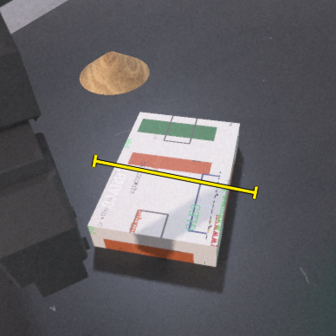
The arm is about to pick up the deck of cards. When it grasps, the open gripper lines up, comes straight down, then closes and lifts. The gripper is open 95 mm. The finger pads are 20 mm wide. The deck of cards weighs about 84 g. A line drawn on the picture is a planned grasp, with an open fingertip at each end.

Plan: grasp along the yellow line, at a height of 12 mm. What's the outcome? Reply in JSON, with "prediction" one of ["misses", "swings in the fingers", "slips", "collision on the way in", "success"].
{"prediction": "success"}
